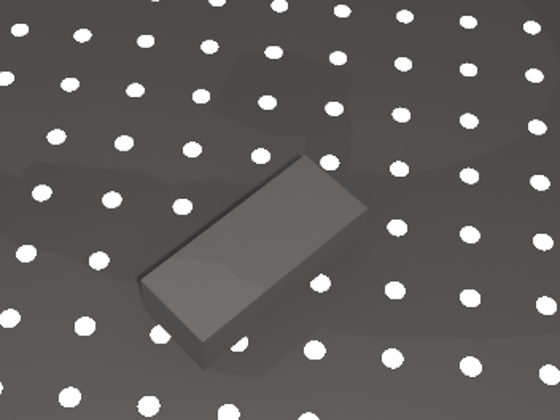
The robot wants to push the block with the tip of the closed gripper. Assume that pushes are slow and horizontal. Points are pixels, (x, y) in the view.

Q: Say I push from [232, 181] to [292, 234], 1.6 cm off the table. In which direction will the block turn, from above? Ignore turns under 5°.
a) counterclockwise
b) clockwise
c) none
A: b
